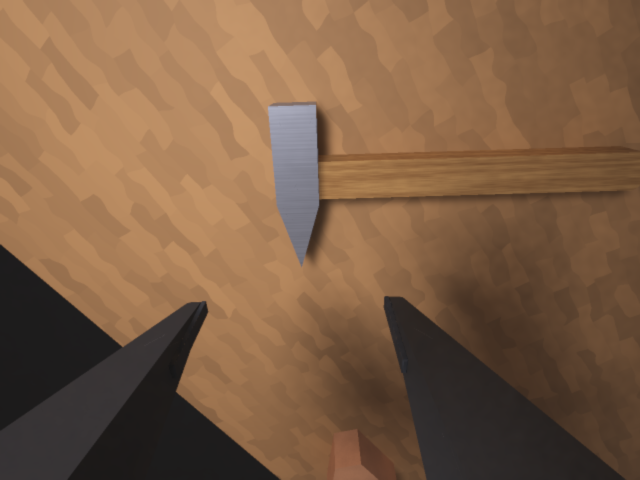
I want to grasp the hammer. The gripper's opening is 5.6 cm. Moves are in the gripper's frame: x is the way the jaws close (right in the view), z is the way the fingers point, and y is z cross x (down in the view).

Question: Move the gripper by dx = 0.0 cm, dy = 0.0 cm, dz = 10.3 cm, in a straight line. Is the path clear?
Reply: Yes.

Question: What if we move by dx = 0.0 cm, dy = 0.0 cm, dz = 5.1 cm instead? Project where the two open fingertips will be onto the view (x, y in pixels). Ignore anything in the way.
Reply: (240, 237) and (364, 234)

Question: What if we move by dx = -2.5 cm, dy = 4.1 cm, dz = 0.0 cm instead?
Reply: (159, 397) and (310, 394)

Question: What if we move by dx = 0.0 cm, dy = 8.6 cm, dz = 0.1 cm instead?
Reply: (242, 470) and (373, 467)

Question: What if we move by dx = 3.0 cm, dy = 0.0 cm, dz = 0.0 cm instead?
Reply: (303, 303) and (480, 298)

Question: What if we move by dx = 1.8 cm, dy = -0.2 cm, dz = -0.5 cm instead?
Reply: (262, 307) and (448, 302)

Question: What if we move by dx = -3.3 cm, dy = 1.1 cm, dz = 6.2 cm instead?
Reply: (181, 249) and (294, 246)

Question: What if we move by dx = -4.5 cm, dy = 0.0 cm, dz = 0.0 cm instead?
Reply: (68, 309) and (243, 305)

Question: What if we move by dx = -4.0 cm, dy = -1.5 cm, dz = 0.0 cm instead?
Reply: (67, 267) and (252, 262)
